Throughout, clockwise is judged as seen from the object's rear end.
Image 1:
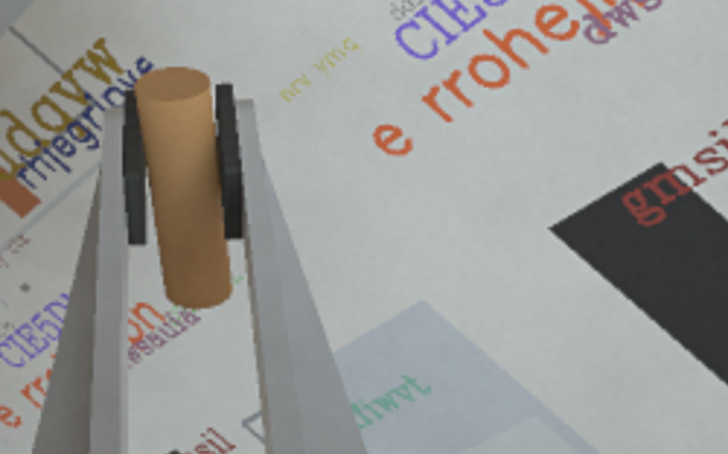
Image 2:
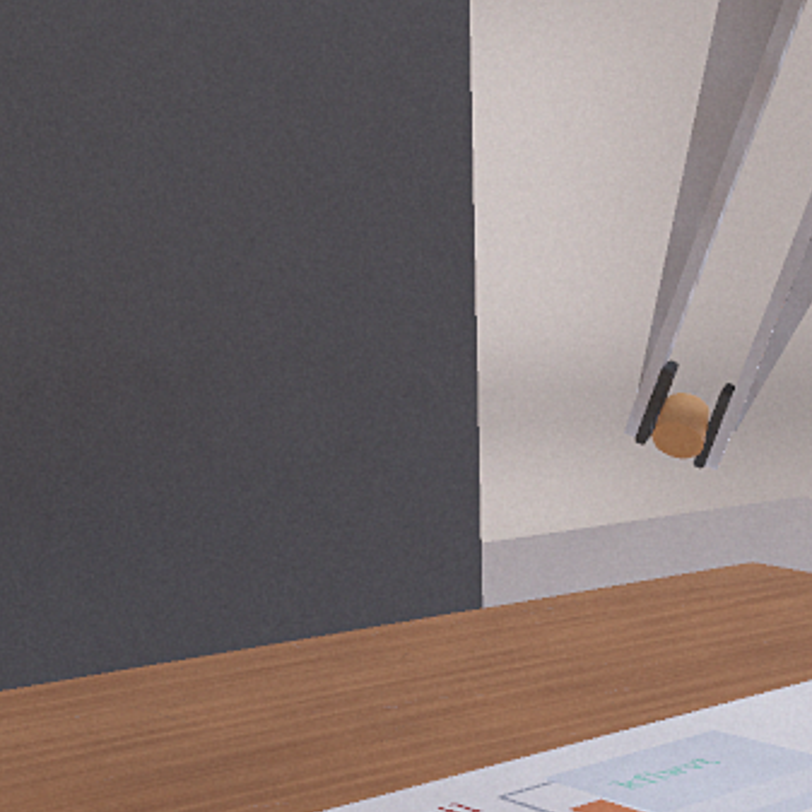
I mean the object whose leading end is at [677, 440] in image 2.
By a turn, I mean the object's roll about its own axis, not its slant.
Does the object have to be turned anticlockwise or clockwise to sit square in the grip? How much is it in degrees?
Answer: Anticlockwise, 6°
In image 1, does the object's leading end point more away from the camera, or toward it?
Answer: Away
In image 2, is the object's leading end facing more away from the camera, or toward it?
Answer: Toward
